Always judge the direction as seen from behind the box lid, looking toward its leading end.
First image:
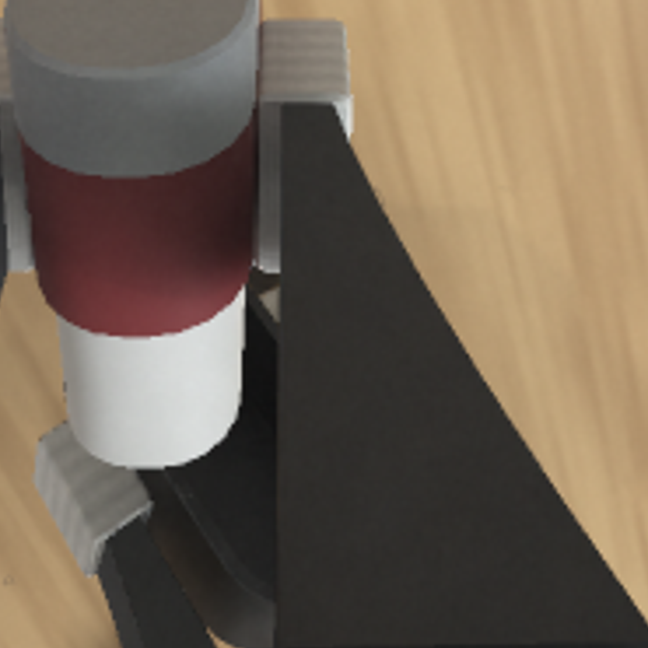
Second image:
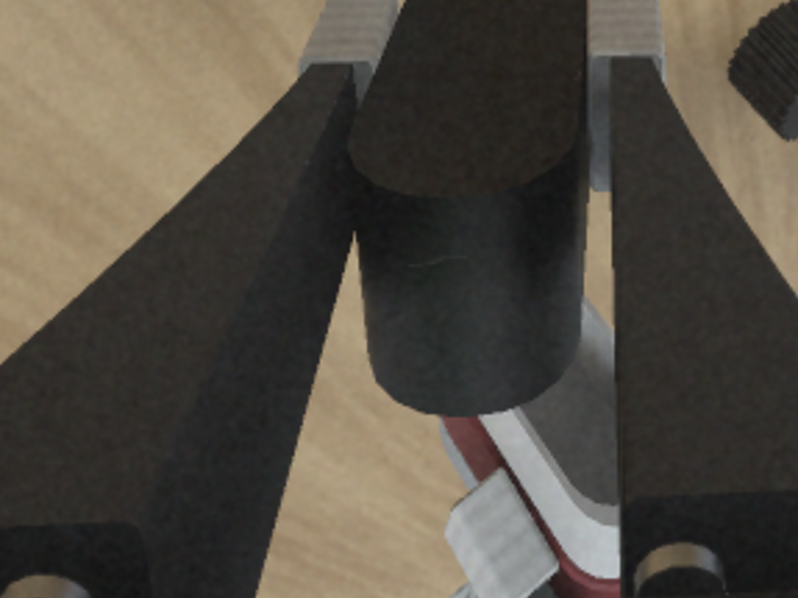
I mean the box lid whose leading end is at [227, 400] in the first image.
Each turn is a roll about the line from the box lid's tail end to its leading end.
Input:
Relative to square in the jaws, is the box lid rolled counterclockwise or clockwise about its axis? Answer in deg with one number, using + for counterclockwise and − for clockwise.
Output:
-2

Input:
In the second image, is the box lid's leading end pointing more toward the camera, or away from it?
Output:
away
